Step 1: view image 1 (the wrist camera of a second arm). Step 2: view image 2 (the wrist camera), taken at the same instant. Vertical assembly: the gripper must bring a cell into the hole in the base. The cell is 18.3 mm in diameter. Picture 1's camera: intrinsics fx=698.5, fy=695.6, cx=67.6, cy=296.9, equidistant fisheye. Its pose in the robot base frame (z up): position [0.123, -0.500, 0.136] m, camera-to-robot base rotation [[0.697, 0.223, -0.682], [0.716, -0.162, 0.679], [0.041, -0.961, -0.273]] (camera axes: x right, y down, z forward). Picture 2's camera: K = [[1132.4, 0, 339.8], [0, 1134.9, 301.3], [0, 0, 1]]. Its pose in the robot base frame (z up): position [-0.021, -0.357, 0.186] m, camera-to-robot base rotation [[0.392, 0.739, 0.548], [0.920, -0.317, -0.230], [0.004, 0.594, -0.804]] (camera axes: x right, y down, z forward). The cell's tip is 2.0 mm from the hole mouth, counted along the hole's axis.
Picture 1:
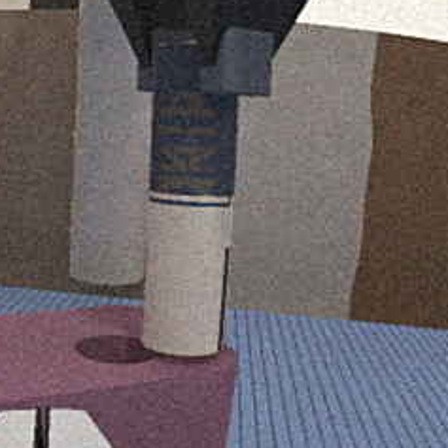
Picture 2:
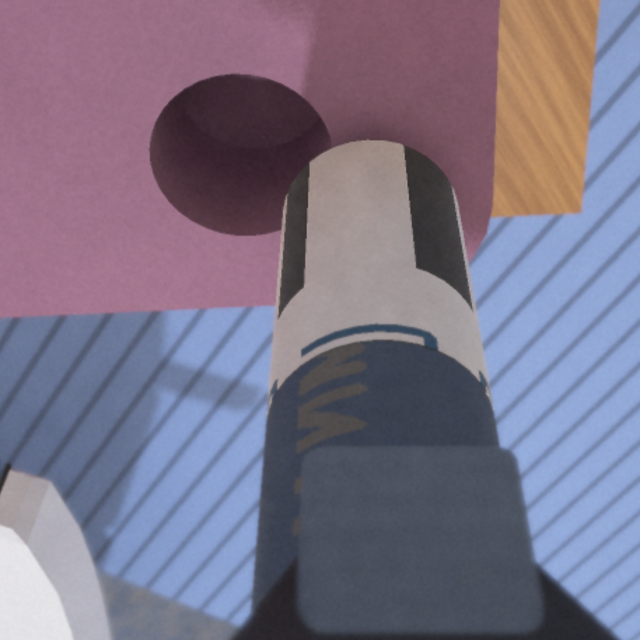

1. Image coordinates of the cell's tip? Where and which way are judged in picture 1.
(182, 343)
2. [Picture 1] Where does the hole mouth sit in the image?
(116, 348)
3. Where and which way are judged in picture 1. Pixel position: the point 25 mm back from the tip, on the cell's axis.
(189, 233)
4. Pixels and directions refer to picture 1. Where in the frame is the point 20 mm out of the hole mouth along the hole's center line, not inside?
(122, 261)
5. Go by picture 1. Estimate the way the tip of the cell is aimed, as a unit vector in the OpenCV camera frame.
[-0.03, 0.97, 0.24]
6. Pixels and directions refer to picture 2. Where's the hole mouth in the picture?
(241, 158)
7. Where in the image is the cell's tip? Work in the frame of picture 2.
(370, 217)
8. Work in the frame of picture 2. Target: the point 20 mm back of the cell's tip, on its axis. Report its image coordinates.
(375, 330)
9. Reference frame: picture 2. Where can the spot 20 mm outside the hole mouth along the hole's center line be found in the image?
(226, 270)
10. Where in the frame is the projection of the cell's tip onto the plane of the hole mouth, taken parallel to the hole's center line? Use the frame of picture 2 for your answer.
(370, 207)
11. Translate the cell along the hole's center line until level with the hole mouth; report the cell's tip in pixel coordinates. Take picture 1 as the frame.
(181, 352)
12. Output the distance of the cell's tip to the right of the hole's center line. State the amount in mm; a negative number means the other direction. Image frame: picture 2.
13.5
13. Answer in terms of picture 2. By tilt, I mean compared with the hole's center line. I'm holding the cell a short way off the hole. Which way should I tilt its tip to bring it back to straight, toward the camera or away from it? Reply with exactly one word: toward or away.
toward
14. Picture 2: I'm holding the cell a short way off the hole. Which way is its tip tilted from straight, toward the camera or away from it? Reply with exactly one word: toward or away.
away
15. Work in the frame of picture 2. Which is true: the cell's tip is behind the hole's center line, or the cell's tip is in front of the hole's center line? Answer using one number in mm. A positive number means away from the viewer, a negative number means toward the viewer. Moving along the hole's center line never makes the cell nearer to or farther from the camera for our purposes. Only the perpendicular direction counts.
5.2
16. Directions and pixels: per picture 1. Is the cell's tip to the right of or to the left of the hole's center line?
Right
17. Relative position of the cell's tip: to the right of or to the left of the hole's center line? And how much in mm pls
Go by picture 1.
14.5 mm right
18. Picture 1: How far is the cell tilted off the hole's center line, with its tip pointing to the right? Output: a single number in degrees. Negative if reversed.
1
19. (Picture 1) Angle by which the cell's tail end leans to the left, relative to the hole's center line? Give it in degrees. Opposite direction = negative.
1
